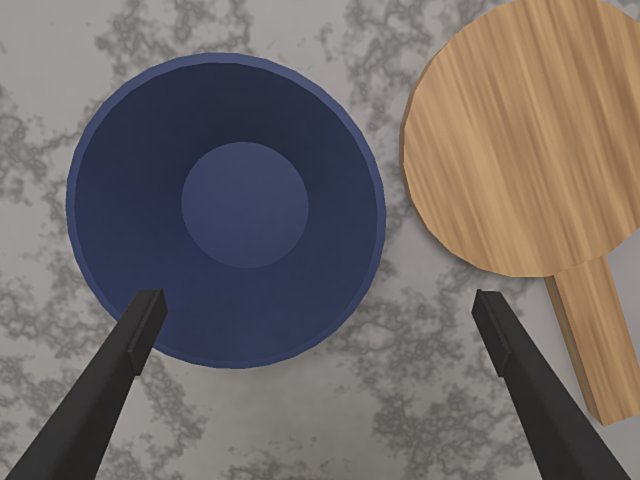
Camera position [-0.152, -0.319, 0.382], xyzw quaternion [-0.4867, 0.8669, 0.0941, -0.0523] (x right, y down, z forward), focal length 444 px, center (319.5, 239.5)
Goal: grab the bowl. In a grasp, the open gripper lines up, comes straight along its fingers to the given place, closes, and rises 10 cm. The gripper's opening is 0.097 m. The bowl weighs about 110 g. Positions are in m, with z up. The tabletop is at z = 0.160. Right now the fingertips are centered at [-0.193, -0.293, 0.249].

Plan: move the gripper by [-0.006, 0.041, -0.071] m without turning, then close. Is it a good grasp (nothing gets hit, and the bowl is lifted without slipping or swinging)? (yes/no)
no
